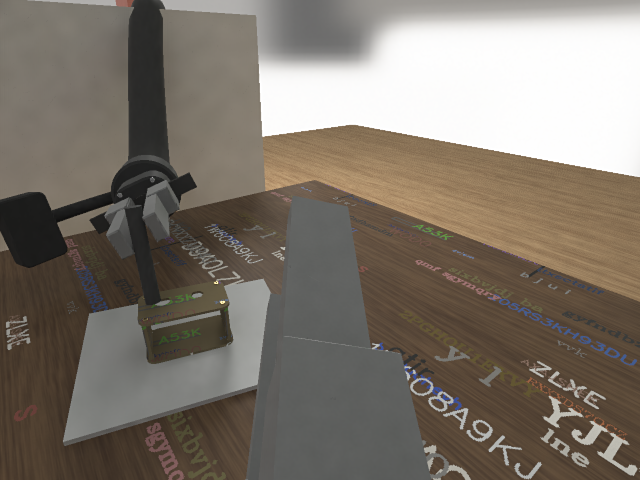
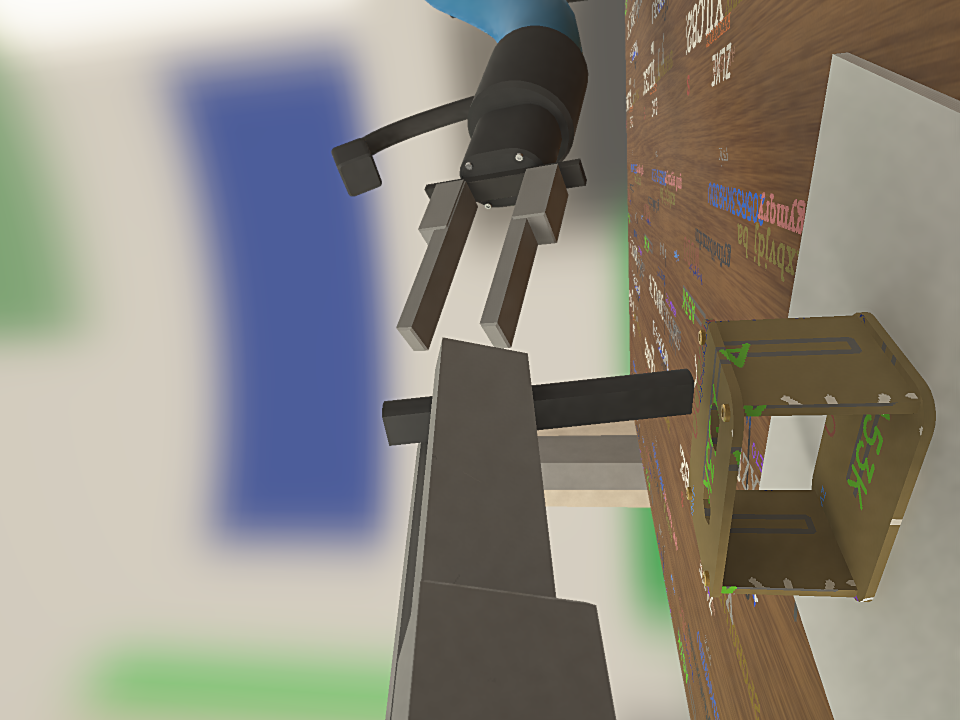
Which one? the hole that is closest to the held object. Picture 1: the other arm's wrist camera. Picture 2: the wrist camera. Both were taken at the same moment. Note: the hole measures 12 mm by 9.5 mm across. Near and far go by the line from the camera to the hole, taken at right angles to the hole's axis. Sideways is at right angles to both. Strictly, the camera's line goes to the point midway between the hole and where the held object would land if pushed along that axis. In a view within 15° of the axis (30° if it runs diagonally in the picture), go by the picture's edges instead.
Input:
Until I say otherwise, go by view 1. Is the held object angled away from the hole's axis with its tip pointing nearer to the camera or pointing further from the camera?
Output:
nearer

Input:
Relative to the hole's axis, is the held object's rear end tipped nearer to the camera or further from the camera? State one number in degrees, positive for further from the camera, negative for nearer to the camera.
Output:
+9

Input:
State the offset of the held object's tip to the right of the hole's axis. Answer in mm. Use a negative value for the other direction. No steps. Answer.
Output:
-6.6

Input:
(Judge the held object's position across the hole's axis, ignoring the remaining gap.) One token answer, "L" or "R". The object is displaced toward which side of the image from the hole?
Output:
L

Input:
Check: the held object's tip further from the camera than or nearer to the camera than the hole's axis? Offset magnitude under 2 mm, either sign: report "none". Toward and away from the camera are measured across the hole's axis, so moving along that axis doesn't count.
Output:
nearer

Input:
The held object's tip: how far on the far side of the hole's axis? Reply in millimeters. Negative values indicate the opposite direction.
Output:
-6.2

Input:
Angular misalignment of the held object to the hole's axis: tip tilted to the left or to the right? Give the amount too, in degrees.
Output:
0°
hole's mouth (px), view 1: [162, 301]
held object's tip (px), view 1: [153, 301]
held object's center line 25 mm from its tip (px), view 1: [146, 271]
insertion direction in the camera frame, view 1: [0.00, 0.91, 0.42]
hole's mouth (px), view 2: [715, 427]
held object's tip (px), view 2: [688, 391]
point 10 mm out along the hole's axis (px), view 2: [672, 427]
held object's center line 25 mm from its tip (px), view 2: [588, 402]
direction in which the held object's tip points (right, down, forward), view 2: [0.99, -0.11, -0.03]
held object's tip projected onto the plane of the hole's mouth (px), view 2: [712, 390]
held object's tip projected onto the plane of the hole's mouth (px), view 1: [154, 307]

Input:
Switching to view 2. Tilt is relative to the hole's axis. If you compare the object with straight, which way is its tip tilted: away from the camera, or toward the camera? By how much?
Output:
Away from the camera, 8 degrees
